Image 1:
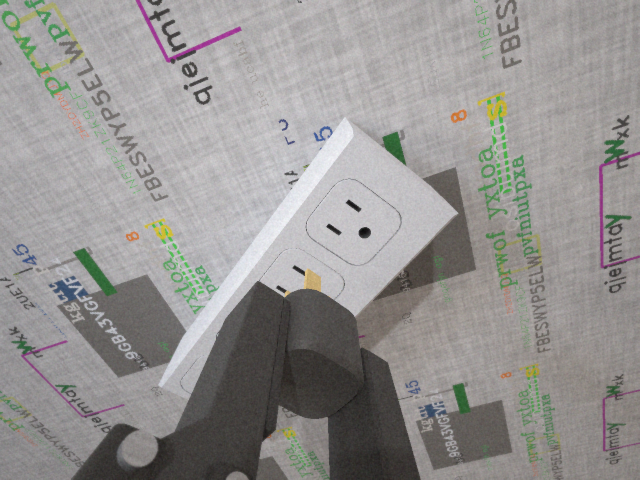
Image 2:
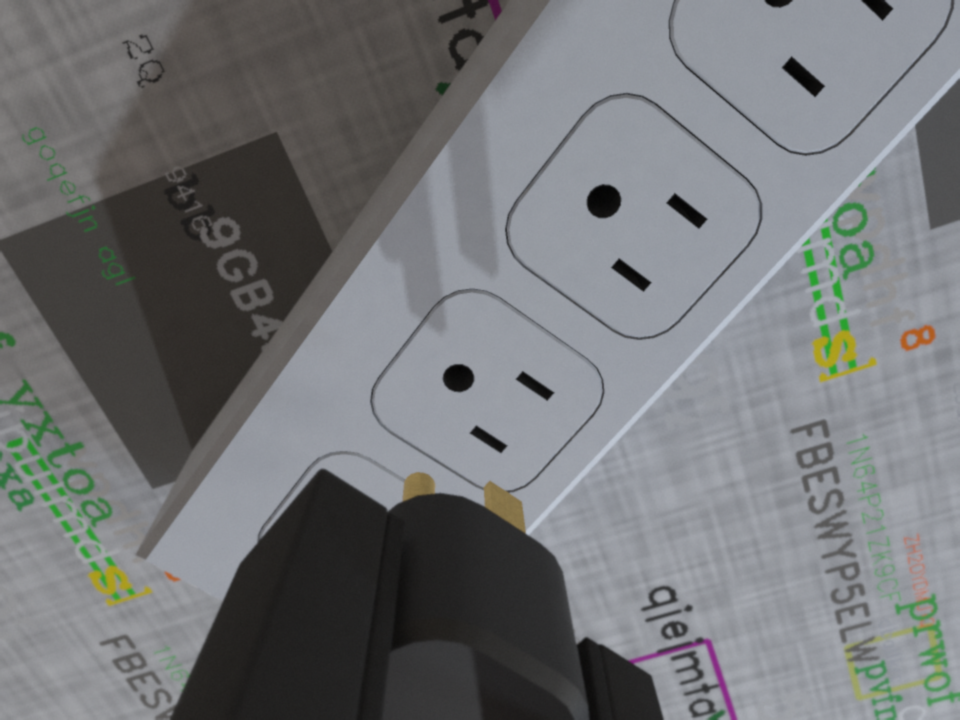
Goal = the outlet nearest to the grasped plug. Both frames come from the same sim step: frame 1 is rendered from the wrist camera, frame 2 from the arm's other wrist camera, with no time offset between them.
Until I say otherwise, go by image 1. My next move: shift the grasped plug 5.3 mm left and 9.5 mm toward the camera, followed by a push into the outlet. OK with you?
No. That move goes the wrong way. Move the grasped plug 5.3 mm left and 9.5 mm away from the camera. Then push it straight in.
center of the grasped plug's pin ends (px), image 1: (313, 291)
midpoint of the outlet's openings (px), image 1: (300, 286)
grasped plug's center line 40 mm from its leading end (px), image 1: (309, 374)
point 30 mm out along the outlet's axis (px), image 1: (297, 332)
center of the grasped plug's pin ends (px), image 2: (450, 503)
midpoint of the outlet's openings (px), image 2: (487, 397)
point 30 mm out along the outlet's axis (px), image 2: (490, 501)
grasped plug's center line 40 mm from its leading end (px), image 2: (450, 708)
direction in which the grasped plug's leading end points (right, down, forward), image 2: [-0.03, -0.42, 0.91]
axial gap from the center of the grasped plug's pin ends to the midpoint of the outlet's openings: 17.4 mm
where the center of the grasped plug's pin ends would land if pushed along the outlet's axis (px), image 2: (452, 444)
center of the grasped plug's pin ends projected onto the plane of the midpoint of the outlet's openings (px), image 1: (313, 268)
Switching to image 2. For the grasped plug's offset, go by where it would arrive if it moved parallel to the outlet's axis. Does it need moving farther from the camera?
No.
